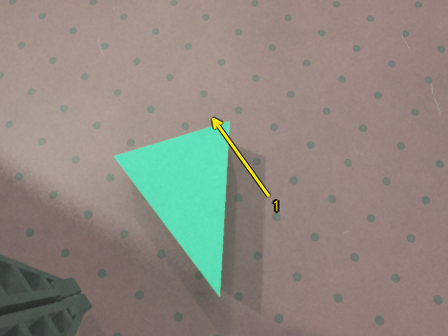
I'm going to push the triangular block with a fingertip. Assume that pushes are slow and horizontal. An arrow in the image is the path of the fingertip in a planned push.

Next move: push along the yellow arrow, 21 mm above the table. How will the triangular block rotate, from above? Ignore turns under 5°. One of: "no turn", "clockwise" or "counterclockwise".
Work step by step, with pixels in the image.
The push goes from (268, 195) to (213, 119).
In the image, it goes mostly up.
The center of mass is at (190, 193).
The push's line passes right of the center of mass.
Pushing up, right of the center of mass, turns it counterclockwise.
Answer: counterclockwise
